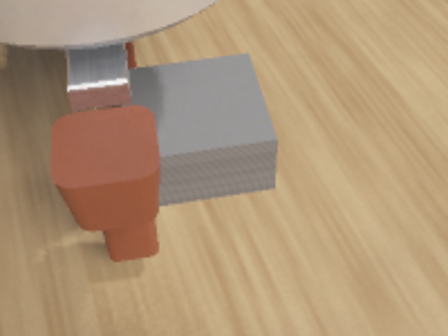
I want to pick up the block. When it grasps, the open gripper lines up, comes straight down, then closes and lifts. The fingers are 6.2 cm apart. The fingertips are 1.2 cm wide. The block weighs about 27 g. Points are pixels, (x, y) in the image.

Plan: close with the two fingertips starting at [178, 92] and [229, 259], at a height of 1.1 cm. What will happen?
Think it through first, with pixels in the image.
Way in: a finger hits the block at [156, 70].
Answer: A finger hits the block on the way in.
